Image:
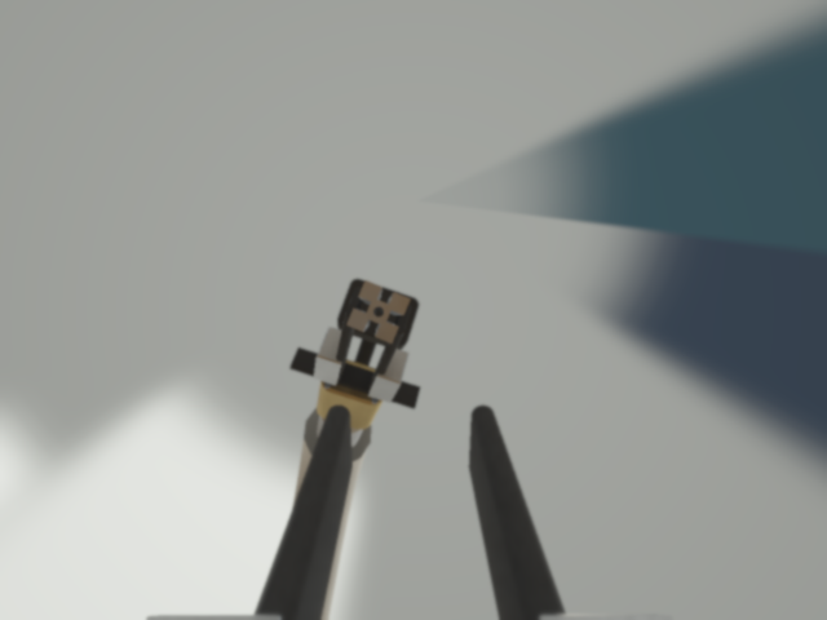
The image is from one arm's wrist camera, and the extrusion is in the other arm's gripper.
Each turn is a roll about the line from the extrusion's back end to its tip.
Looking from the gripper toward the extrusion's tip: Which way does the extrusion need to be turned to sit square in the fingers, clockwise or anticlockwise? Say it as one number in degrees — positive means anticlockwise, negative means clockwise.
-4
